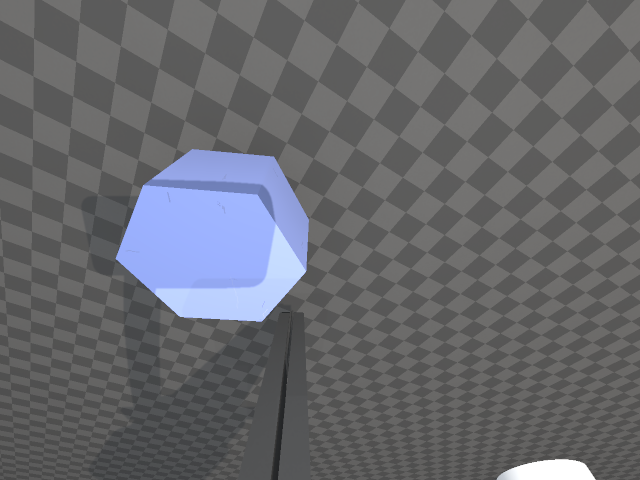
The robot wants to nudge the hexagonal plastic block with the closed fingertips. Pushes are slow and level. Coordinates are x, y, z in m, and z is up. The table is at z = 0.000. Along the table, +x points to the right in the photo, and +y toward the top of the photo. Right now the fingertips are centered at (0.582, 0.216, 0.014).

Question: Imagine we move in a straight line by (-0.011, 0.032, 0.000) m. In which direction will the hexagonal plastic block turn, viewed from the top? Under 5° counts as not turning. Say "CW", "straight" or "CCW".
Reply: straight
